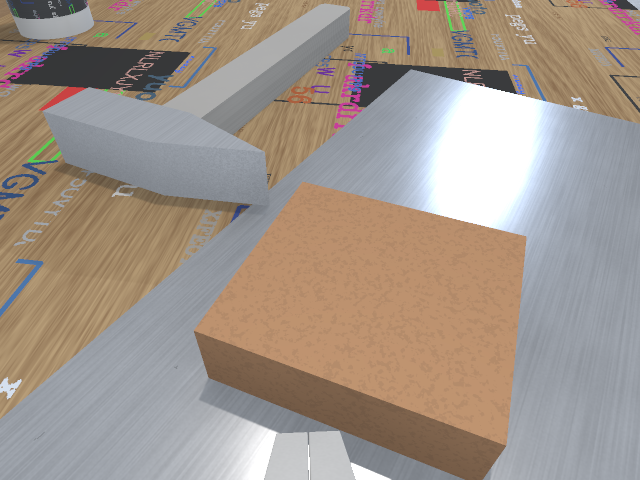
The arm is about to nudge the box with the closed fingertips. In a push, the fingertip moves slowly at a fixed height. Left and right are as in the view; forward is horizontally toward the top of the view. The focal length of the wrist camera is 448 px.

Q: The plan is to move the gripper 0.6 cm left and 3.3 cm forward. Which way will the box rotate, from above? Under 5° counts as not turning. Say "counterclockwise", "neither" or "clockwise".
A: clockwise
